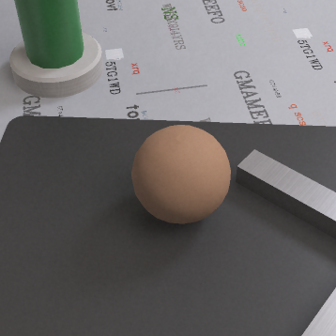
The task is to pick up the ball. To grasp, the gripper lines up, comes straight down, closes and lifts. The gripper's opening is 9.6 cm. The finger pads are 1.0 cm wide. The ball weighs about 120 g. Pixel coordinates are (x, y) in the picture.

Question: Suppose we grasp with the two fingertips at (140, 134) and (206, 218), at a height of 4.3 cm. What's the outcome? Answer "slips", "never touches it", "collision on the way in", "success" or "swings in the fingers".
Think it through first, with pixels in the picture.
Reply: Way in: clear.
The fingers overlap it by 3.0 cm from their tips.
Width at the pads: 7.0 cm
Once gripped, the pads press on it about 10° from head-on.
Weight: about 120 g
Center of mass: (181, 174), 0.9 cm horizontally from the middle of where it's gripped
The pads can hold that.
Answer: success
